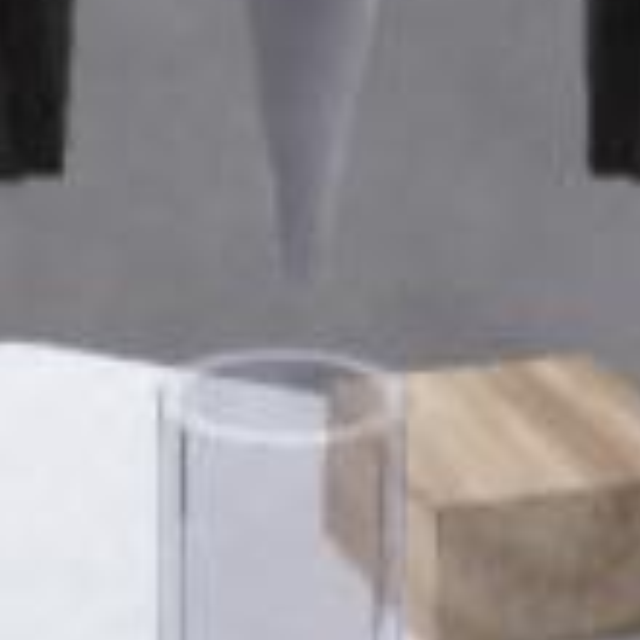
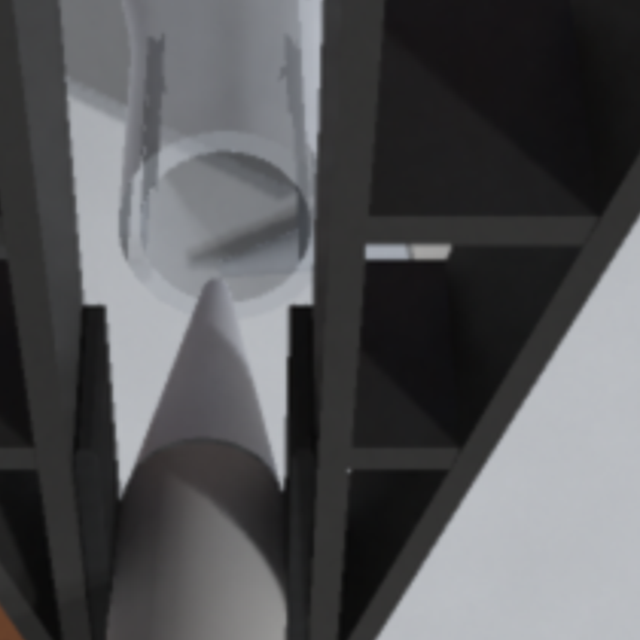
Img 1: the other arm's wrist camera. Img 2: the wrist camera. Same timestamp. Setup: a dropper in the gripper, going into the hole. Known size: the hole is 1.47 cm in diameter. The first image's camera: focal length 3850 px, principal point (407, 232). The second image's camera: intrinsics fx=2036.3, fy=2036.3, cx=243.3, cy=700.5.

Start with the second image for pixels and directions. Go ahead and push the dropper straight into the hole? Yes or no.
Yes. It's lined up and straight, so slide it straight in.
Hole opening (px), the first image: (284, 395)
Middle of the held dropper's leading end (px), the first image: (297, 281)
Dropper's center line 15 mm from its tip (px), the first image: (306, 80)
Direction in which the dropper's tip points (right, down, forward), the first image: [-0.05, 0.94, 0.35]
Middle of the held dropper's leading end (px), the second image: (216, 290)
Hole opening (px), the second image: (225, 229)
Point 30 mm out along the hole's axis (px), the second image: (224, 437)
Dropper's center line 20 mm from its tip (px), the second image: (207, 437)
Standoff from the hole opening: 8.9 mm
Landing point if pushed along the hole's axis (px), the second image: (216, 234)
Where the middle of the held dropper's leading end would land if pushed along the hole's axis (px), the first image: (295, 398)
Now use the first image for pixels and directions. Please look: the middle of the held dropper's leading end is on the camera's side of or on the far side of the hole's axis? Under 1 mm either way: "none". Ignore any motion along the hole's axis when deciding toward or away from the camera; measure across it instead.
none
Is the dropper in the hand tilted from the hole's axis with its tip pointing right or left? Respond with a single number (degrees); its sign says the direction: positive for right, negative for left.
-1
